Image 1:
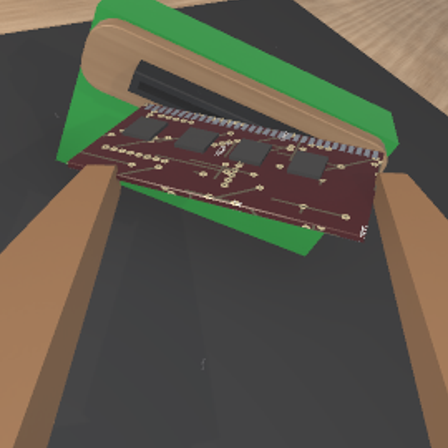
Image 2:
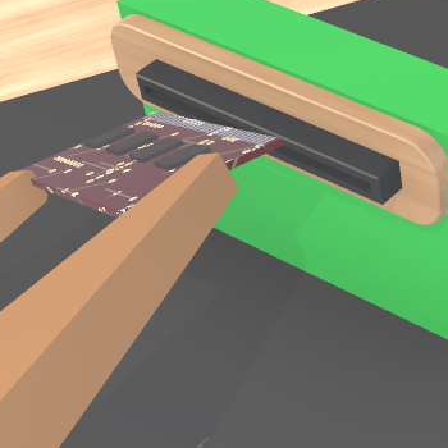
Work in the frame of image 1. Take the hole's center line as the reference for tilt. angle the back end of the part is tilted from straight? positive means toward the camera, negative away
+6°

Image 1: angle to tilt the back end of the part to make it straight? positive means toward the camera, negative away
-6°

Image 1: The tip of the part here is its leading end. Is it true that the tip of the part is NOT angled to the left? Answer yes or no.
yes

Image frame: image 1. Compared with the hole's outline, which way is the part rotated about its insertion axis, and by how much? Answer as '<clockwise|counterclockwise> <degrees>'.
counterclockwise 23

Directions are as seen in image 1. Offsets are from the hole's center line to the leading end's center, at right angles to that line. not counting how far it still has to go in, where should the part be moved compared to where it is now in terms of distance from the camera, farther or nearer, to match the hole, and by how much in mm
farther, 8.4 mm

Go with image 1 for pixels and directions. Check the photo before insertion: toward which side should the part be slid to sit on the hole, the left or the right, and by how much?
The left, 2.5 mm

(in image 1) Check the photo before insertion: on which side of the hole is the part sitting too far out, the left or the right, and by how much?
The right, 2.5 mm
